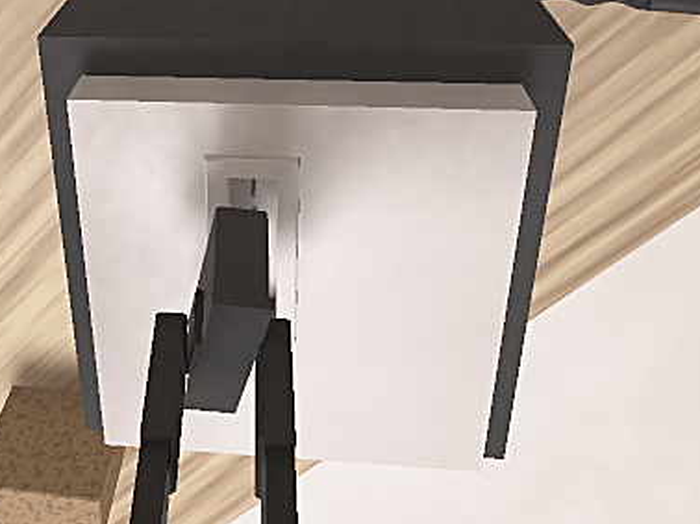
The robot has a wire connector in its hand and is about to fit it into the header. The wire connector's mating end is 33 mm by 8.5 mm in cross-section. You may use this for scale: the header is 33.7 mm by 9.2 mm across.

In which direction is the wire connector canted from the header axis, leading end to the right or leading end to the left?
Left

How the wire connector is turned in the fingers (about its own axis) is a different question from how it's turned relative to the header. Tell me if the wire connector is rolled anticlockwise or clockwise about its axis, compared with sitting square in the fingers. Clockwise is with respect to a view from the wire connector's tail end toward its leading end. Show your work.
Across its leading end, its midline runs from (202, 262) to (250, 267)
Square in the fingers, that would run from (202, 264) to (251, 265)
So it's rolled about 7° clockwise
Answer: Clockwise

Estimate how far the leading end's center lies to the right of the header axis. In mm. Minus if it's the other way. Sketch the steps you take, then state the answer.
Leading end at (226, 265), header at (252, 257)
Gap along the axis ≈ 8.4 mm
Pushed straight in, it lands at (230, 236)
Its miss has a component of 23.5 px to the left
Scale that way ≈ 5.45 px/mm
Offset = 23.5 / 5.45 = 4.3 mm
Answer: -4.3

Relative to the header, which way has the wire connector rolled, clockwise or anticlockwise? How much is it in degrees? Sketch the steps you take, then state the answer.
Across its leading end, its midline runs from (202, 262) to (250, 267)
Matched to the header, that would run from (202, 265) to (251, 264)
So it's rolled about 11° clockwise
Answer: 11° clockwise

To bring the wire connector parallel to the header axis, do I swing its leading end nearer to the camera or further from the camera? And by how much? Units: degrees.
19° further

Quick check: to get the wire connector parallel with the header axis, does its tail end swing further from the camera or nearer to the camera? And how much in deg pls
19° nearer

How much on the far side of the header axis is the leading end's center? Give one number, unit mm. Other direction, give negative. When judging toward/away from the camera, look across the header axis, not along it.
-3.9
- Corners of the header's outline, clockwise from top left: (225, 177), (277, 179), (276, 329), (228, 327)
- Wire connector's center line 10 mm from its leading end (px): (225, 316)
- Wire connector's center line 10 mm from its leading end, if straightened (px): (221, 303)
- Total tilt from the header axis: 19°
